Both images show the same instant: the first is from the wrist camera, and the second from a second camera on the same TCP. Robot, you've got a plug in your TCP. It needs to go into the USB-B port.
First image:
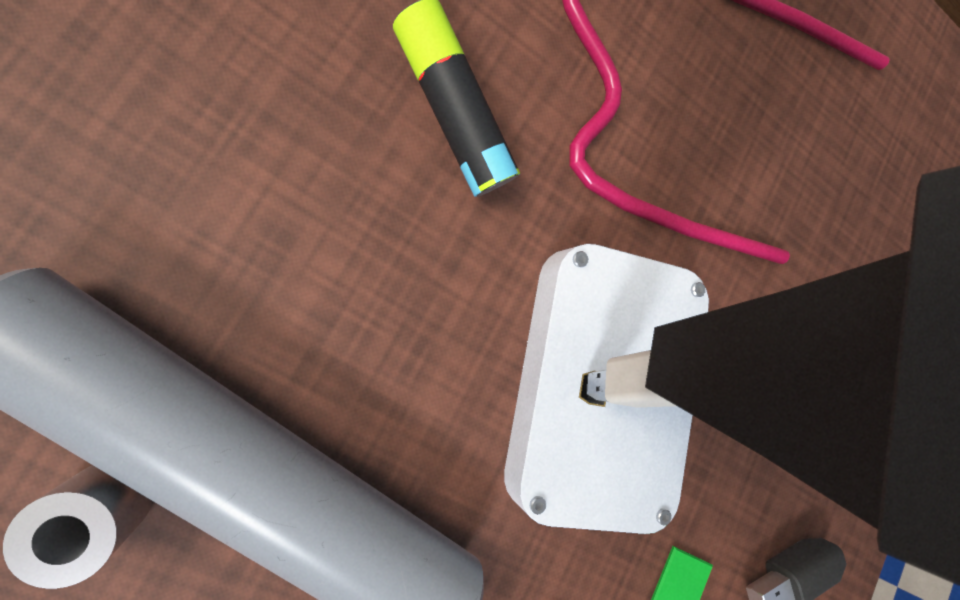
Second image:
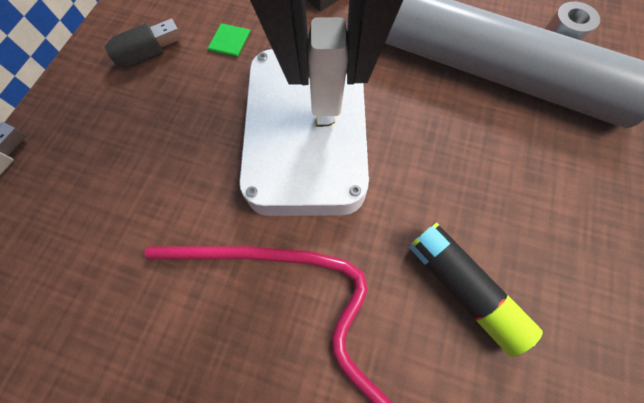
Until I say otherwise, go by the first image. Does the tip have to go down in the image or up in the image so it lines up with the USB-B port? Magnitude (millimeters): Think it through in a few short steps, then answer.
Tip at (599, 385), USB-B port at (594, 388)
Gap along the axis ≈ 2.3 mm
Pushed straight in, it lands at (594, 384)
Its miss has a component of 3.5 px up in the image
Scale that way ≈ 3.58 px/mm
Offset = 3.5 / 3.58 = 1.0 mm
=> Down, 1.0 mm

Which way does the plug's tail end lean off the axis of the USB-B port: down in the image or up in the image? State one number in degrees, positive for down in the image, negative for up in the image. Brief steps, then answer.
Tip at (599, 385)
10 mm back along its center line: (619, 383)
If it were straight, that would be at (619, 391)
The difference has a component of 7.5 px up in the image
At about 3.91 px/mm, that's 7.5 / 3.91 = 1.9 mm
Its tail end leans asin(1.9 / 10) = 11° that way, so its tip points down in the image
=> -11
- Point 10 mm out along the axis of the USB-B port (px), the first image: (614, 393)
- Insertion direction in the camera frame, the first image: [-0.30, 0.03, 0.95]
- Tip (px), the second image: (325, 115)
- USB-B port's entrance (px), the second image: (325, 117)
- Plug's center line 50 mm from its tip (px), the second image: (328, 38)
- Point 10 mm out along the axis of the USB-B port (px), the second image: (325, 102)
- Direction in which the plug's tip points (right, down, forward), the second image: [0.00, 0.16, 0.99]
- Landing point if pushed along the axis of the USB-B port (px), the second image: (325, 119)
